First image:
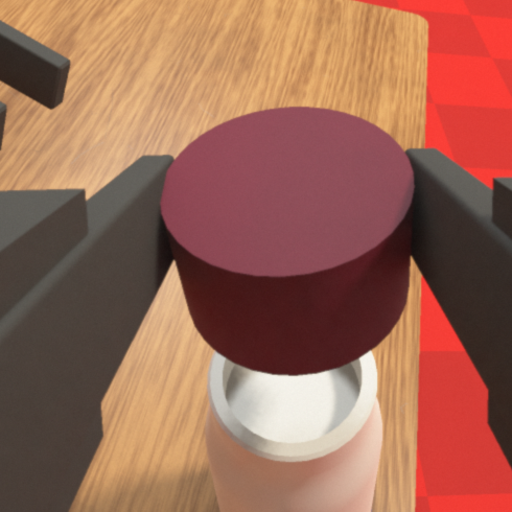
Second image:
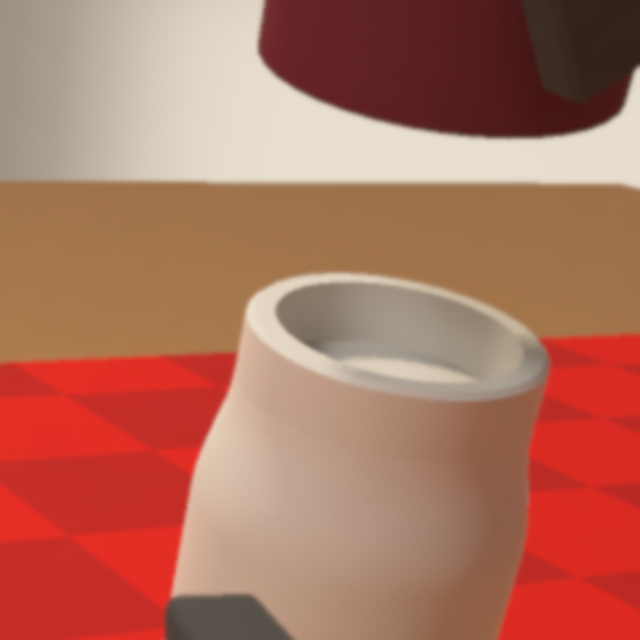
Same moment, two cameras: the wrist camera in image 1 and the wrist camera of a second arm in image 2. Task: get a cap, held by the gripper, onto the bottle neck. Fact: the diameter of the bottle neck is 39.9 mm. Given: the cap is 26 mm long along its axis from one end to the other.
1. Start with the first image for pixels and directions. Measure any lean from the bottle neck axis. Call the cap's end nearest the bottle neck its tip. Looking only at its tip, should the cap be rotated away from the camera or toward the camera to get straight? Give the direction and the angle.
Away from the camera, 3°

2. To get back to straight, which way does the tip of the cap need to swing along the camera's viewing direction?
Away from the camera
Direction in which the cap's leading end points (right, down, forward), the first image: [0.07, 0.80, 0.60]
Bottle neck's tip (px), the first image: (292, 372)
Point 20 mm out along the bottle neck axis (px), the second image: (432, 182)
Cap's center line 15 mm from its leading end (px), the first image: (291, 224)
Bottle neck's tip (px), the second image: (398, 329)
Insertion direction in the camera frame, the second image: [-0.11, 0.86, 0.50]

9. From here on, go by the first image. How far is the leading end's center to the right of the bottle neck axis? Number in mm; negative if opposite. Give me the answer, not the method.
1.6

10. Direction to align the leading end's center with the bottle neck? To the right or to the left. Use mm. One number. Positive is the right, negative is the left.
-1.6
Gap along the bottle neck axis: 33.6 mm

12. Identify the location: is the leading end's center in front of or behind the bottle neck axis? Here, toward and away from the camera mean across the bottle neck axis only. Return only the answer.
Behind
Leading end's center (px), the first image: (297, 277)
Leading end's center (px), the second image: (438, 70)
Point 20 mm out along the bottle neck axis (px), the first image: (290, 323)
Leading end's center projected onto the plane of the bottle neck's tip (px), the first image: (298, 365)
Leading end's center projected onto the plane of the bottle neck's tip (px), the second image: (381, 324)
